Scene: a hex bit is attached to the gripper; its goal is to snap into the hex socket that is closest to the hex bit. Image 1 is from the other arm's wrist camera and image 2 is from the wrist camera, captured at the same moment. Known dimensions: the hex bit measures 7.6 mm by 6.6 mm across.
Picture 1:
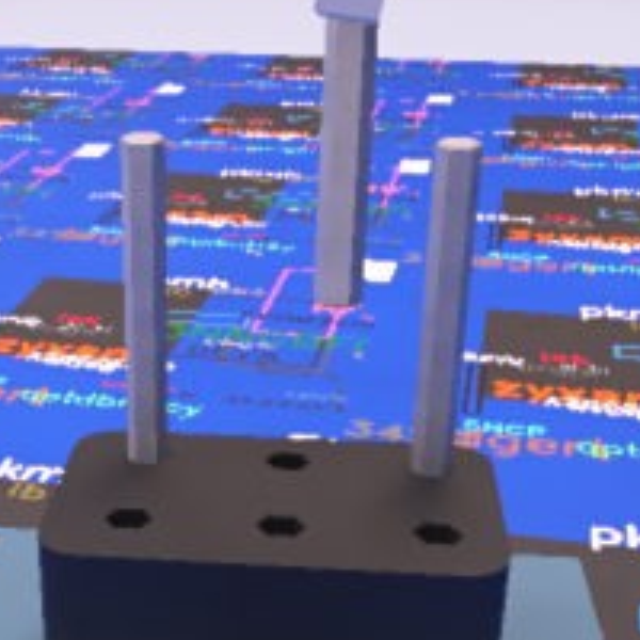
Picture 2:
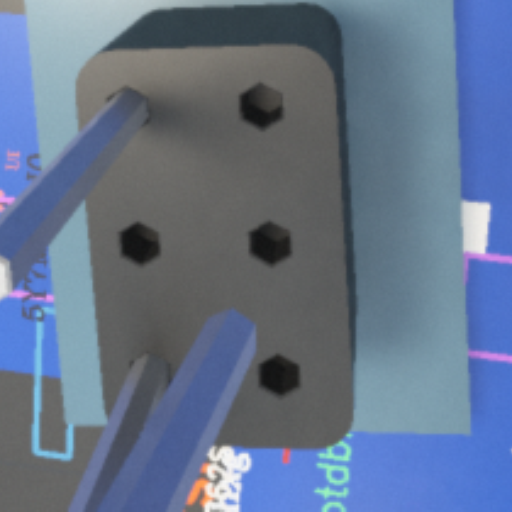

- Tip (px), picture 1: (337,304)
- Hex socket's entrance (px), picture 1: (281,524)
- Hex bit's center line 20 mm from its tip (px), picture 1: (344,171)
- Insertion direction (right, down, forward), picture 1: [0.01, 0.89, 0.46]
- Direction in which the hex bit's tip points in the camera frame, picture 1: [-0.01, 0.94, 0.33]
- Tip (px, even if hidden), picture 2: (233,332)
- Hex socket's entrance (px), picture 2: (270,244)
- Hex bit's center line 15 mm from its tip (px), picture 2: (195,405)
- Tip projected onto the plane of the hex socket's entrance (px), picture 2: (267,205)
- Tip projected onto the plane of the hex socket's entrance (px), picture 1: (326,526)
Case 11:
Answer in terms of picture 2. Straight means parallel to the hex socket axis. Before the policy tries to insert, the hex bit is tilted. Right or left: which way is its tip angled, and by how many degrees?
Right, 8 degrees
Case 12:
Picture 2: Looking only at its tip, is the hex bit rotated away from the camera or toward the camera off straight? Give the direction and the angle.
Toward the camera, 2°
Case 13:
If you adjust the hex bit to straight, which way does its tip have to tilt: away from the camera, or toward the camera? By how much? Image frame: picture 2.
Away from the camera, 2 degrees
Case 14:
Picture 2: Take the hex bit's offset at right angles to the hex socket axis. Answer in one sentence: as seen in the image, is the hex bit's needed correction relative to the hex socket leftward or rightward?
Its needed correction is rightward.
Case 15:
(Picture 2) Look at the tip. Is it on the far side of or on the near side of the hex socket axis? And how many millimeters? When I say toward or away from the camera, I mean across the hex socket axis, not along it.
7.1 mm to the near side
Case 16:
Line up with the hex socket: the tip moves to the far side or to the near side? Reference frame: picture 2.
Far side
